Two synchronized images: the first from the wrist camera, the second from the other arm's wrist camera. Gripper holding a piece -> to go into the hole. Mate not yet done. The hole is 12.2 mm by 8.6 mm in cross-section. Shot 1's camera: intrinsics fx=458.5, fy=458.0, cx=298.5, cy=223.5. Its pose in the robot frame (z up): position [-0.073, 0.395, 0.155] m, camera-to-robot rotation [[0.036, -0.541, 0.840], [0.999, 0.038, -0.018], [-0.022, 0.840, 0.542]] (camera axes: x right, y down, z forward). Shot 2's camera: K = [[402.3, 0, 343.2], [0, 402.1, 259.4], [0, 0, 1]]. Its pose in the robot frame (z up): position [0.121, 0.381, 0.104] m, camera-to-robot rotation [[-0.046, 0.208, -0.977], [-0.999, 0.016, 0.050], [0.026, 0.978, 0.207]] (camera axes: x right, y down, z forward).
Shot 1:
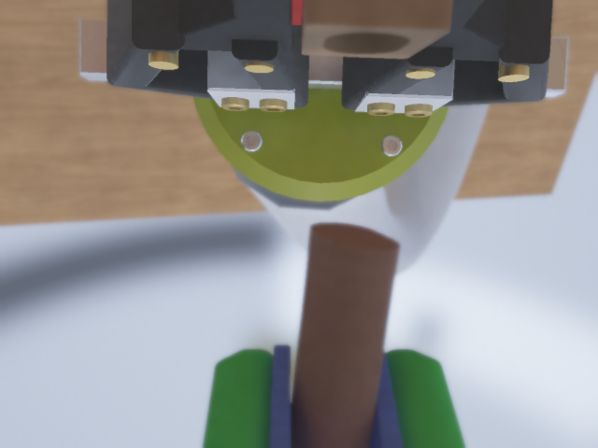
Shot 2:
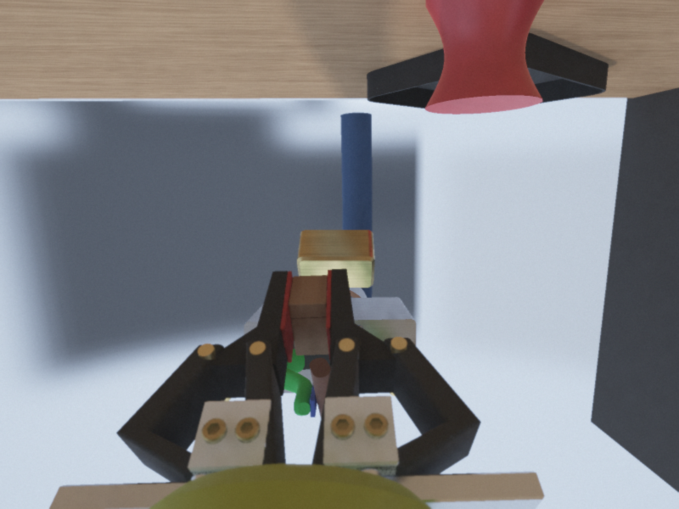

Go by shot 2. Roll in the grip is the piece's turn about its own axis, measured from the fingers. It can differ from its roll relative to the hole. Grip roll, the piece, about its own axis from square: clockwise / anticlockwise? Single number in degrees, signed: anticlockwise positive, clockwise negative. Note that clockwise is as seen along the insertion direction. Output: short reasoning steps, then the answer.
Across its tip, its midline runs from (311, 370) to (328, 364)
Square in the fingers, that would run from (310, 368) to (329, 366)
So it's rolled about 22° clockwise
Final answer: -22
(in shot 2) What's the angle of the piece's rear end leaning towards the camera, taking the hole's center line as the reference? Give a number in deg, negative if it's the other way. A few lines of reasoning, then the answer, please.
Tip at (319, 367)
10 mm back along its center line: (323, 383)
If it were straight, that would be at (321, 383)
The difference has a component of 0.6 px nearer to the camera
At about 1.86 px/mm, that's 0.6 / 1.86 = 0.3 mm
Its rear end leans asin(0.3 / 10) = 2° that way, so its tip points further from the camera
Final answer: 2
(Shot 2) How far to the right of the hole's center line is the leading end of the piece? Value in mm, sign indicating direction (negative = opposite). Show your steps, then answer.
Tip at (319, 367), hole at (314, 338)
Gap along the axis ≈ 19.7 mm
Pushed straight in, it lands at (316, 332)
Its miss has a component of 2.5 px to the right
Scale that way ≈ 2.61 px/mm
Offset = 2.5 / 2.61 = 1.0 mm
Final answer: 1.0
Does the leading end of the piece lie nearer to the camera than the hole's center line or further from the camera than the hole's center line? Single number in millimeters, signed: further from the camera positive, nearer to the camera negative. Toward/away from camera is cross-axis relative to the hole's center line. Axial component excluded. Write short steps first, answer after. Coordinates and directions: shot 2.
Shot 2: tip at (319, 367), hole at (314, 338)
Shot 1: tip at (353, 234), hole at (364, 44)
Let g be the gap along the axis, d the offset away from shot 2's camera, and s the offset to the right in shot 2
s ≈ 0.9 mm
In shot 2 it looks 11.9 mm out along the axis: 0.72 g - 0.69 d = 11.9
In shot 1 it looks 18.8 mm out along the axis: 0.98 g - 0.17 d - 0.05 s = 18.8
Solving: g = 19.8 mm, d = 3.4 mm
Final answer: 3.4
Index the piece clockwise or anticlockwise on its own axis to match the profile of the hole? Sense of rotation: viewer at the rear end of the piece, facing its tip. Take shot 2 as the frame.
Anticlockwise
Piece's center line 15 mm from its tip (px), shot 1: (336, 362)
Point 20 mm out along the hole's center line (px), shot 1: (353, 230)
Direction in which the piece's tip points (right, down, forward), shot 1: [0.10, -0.97, -0.22]
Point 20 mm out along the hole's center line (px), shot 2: (318, 374)
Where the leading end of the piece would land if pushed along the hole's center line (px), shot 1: (364, 37)
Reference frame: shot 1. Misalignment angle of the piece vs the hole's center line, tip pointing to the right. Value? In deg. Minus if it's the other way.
4
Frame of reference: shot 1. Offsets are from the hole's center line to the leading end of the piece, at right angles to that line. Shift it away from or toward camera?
Away
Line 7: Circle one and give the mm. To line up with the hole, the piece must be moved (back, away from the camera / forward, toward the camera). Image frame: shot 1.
Back, away from the camera, 3.4 mm
